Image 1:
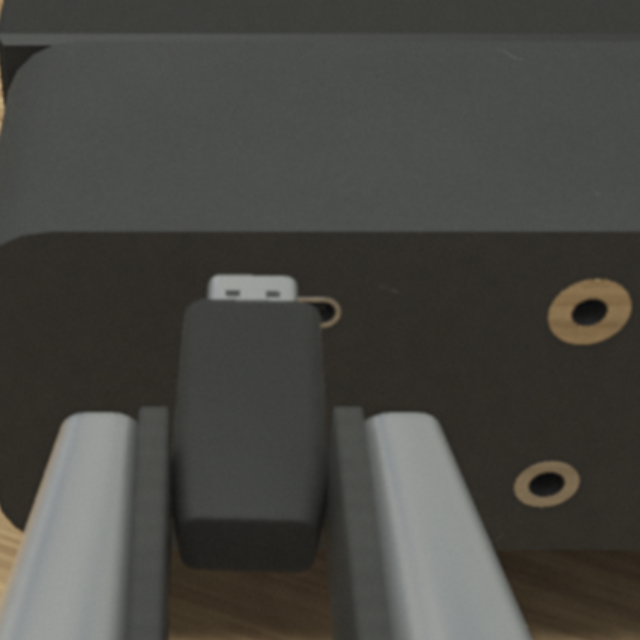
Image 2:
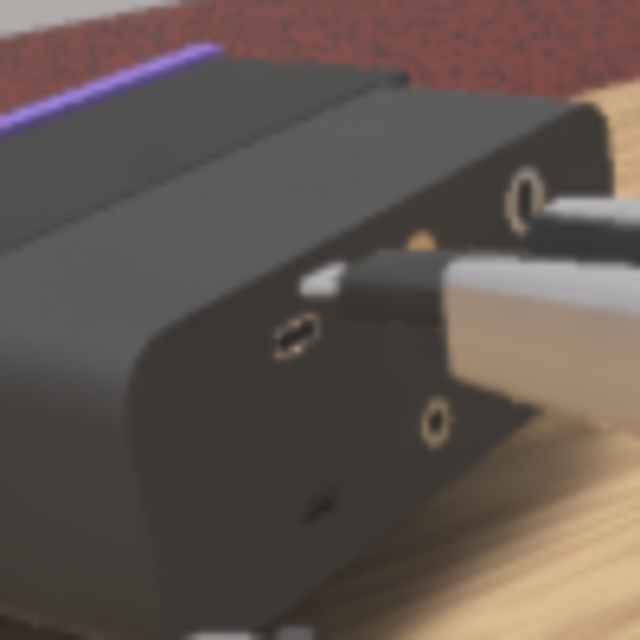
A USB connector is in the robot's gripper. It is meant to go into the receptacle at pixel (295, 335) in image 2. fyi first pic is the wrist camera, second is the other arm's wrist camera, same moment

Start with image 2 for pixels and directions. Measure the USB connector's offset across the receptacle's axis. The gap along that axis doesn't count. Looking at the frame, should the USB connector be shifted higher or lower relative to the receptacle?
Lower
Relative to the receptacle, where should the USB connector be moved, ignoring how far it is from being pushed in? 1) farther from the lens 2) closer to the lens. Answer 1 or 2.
1
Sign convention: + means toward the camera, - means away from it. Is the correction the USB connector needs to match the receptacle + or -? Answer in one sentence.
The correction is -.
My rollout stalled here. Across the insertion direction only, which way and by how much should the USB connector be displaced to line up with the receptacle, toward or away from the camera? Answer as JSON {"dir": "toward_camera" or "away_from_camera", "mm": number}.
{"dir": "away_from_camera", "mm": 8.5}
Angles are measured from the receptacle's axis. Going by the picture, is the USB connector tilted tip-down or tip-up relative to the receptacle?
tip-down
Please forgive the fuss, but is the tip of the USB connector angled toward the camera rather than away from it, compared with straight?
No
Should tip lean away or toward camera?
toward
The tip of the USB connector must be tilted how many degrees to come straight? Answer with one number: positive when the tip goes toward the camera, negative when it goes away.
+4°
